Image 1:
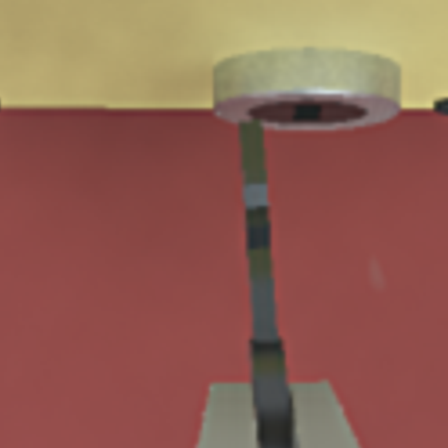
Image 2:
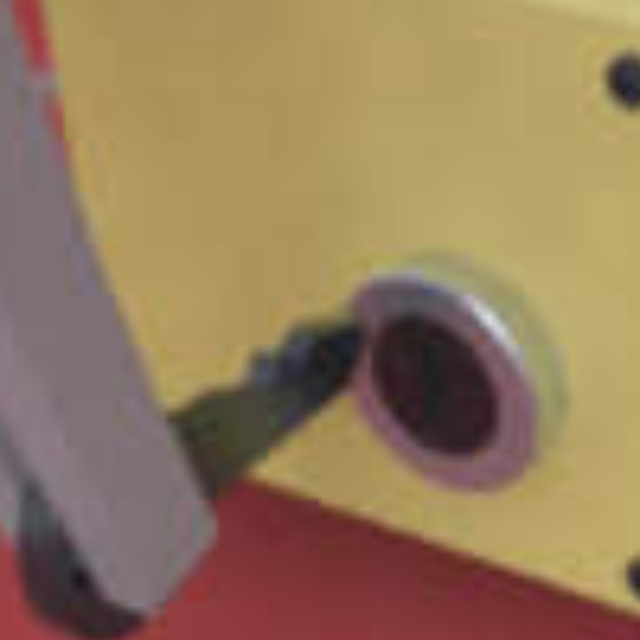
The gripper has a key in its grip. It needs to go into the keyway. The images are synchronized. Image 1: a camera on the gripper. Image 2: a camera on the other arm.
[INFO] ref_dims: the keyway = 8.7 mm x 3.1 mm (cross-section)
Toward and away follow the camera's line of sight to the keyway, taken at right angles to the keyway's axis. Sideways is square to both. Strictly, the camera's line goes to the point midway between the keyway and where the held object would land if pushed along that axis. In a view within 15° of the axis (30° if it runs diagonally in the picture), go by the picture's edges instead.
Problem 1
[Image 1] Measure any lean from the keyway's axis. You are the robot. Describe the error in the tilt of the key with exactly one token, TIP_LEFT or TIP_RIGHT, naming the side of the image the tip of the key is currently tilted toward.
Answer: TIP_LEFT
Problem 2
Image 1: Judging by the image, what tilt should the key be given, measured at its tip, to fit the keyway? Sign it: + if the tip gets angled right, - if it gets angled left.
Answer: 3.7°
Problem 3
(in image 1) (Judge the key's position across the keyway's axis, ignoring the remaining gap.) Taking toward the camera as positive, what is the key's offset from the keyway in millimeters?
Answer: 5 mm
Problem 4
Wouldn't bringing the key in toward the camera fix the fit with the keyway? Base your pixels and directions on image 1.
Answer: No
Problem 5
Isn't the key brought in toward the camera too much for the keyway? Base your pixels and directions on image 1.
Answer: Yes
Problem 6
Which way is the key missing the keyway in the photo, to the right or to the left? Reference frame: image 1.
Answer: It's missing it to the left.
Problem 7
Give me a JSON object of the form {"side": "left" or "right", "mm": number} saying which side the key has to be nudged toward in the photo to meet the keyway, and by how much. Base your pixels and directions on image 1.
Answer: {"side": "right", "mm": 7}
